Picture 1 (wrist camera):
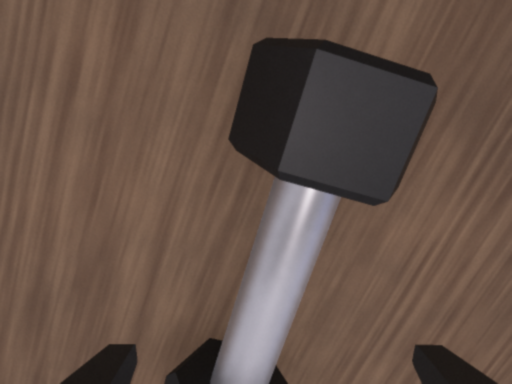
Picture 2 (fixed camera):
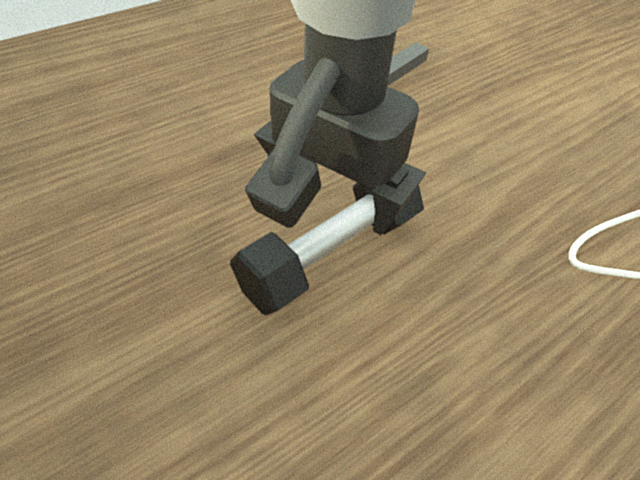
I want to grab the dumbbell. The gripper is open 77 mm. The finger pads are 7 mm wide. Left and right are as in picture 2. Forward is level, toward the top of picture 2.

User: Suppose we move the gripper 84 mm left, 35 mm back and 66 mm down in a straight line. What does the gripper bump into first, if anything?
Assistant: The dumbbell
